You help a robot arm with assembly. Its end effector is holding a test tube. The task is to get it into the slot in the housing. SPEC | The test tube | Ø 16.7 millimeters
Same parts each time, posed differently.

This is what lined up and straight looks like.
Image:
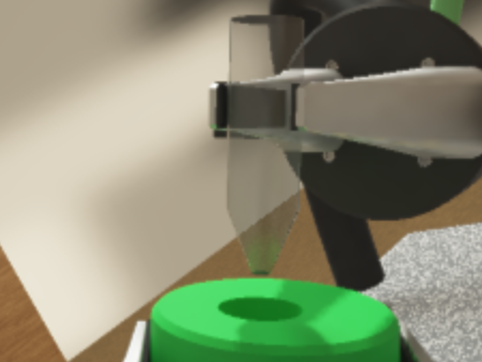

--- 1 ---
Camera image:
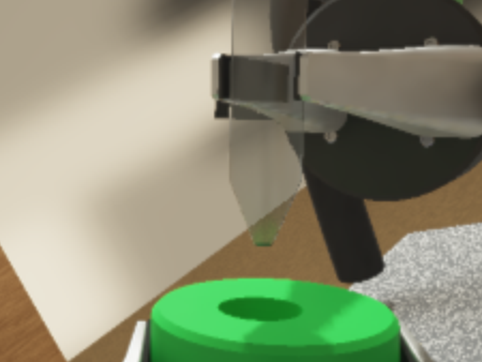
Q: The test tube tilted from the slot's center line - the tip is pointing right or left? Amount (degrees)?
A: 0°
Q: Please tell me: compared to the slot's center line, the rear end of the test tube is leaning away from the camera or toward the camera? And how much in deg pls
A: 0°
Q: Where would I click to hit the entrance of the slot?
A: [260, 308]
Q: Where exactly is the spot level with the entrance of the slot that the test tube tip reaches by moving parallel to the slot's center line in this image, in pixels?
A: [261, 308]
